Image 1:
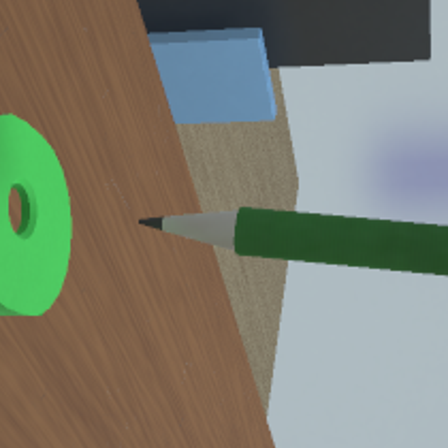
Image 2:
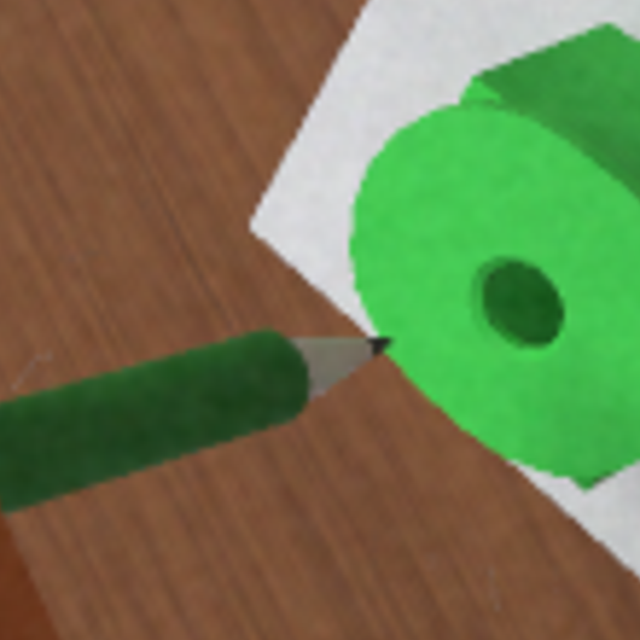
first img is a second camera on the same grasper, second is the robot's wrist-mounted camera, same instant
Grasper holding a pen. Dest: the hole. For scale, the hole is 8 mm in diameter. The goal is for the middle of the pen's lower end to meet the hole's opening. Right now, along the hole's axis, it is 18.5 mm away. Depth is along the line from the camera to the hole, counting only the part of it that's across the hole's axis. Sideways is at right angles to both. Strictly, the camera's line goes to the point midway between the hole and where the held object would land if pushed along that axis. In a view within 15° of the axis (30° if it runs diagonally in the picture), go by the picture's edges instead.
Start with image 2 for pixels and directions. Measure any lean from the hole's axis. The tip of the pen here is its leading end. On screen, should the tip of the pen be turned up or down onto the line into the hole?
up

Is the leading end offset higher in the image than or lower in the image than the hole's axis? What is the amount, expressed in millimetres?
higher, 2.5 mm

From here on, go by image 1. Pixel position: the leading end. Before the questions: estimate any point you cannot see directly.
(139, 221)

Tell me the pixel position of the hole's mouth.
(23, 208)

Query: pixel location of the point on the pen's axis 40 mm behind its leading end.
(399, 246)

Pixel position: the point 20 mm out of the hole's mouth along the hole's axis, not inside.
(145, 206)

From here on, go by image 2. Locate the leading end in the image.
(389, 341)

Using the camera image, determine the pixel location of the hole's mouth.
(517, 308)

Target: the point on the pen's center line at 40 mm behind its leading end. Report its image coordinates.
(57, 441)

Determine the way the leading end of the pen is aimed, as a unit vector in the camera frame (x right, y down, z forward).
[0.73, -0.09, 0.68]

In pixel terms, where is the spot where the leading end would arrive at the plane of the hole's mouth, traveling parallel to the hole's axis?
(509, 279)

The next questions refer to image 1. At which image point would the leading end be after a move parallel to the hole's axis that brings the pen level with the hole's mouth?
(27, 223)
